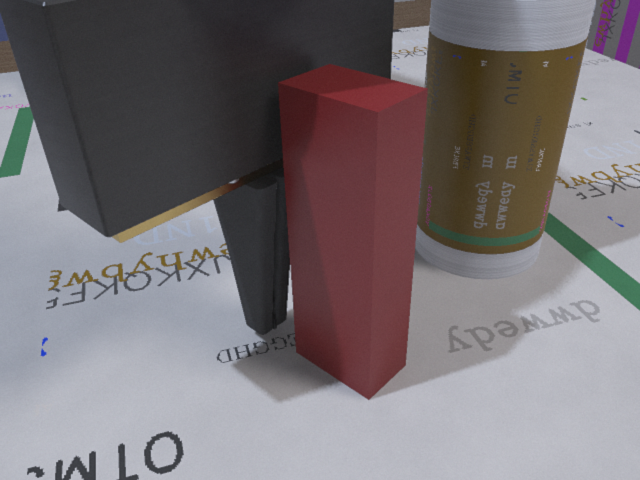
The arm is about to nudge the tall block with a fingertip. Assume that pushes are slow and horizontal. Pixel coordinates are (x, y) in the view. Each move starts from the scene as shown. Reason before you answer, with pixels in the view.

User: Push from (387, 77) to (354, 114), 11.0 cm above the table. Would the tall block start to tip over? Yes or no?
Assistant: Center of mass: (350, 243)
The push is 11.0 cm up, and the edge of the base is 1.3 cm past the center of mass.
Tipping takes table friction over about 0.1, and most tables have more.
Answer: Yes

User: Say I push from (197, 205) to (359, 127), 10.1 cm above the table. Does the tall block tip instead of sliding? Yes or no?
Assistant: Center of mass: (350, 243)
The push is 10.1 cm up, and the edge of the base is 1.2 cm past the center of mass.
Tipping takes table friction over about 0.1, and most tables have more.
Answer: Yes
